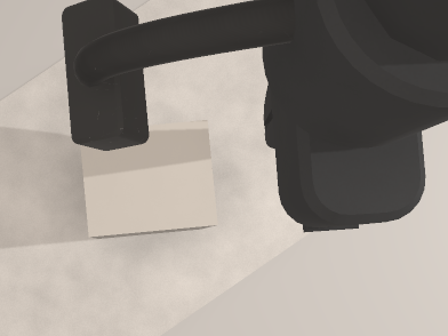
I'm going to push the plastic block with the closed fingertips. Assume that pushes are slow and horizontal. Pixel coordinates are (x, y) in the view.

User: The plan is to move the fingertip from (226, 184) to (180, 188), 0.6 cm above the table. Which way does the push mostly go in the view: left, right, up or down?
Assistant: left

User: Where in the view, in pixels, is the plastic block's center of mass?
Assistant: (147, 185)

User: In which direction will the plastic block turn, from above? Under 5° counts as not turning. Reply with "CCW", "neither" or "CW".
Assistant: neither
